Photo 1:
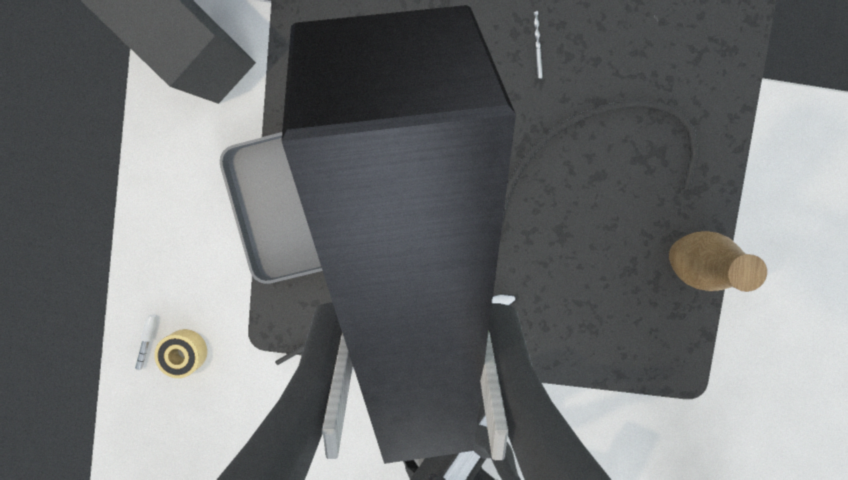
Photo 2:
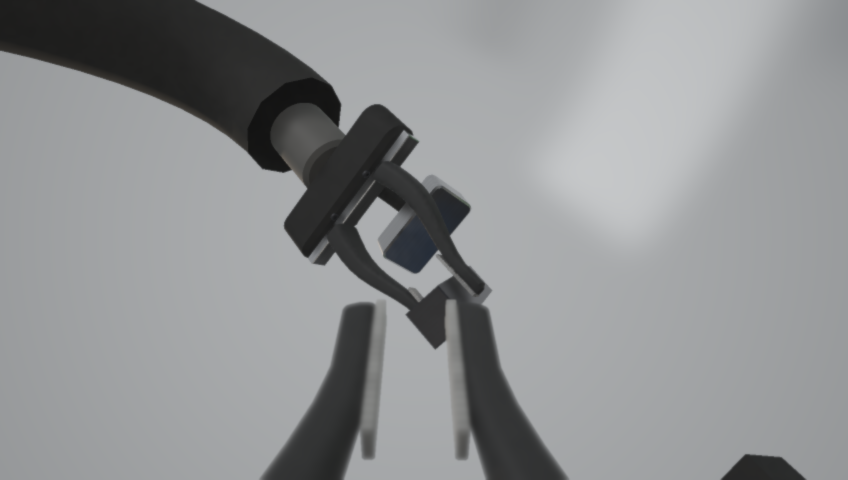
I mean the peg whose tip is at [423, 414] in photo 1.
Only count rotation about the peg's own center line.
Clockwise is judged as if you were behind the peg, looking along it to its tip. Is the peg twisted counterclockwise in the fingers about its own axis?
yes

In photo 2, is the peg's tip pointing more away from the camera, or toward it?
toward
